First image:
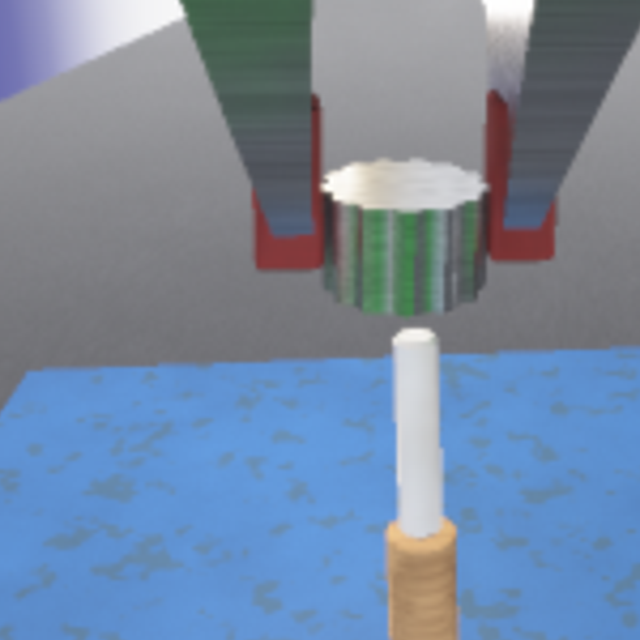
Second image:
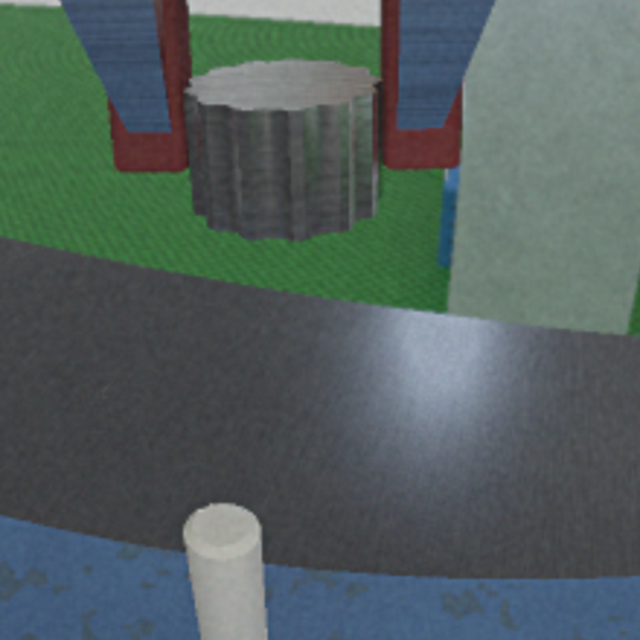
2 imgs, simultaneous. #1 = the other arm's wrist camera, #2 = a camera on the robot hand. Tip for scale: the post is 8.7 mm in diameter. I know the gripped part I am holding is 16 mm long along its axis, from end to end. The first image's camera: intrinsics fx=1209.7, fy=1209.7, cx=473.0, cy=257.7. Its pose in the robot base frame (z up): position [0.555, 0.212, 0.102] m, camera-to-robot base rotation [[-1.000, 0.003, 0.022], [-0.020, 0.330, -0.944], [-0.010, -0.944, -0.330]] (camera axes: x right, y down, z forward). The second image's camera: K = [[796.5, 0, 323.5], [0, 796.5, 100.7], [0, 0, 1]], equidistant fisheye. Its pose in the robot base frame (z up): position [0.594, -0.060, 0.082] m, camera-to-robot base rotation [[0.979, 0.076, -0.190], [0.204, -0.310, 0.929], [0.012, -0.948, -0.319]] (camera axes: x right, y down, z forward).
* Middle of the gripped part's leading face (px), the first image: (404, 283)
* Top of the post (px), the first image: (415, 335)
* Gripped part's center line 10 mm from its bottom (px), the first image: (404, 223)
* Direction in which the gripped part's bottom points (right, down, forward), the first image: [-0.03, 0.93, 0.36]
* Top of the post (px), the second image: (221, 524)
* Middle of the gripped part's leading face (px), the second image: (286, 200)
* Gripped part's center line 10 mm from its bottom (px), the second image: (284, 129)
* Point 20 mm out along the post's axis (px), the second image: (208, 393)
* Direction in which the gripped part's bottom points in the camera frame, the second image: [0.02, 0.96, 0.28]
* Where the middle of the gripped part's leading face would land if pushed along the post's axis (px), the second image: (288, 345)
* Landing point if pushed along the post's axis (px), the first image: (408, 421)
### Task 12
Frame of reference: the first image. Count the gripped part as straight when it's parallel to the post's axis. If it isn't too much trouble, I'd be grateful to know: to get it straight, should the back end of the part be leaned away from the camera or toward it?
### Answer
Away
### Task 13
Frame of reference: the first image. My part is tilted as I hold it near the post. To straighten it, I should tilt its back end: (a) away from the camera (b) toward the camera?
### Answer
a
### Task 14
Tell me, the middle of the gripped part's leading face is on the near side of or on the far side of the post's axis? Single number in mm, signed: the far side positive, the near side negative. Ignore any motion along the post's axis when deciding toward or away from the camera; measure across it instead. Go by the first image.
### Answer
-36
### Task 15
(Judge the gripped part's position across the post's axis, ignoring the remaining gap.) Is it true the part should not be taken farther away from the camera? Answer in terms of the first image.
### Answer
No
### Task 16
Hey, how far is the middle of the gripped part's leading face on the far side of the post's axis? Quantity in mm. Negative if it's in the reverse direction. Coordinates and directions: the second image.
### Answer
35
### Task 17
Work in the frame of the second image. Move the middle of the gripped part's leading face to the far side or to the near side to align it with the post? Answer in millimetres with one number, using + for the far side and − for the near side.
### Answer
-35
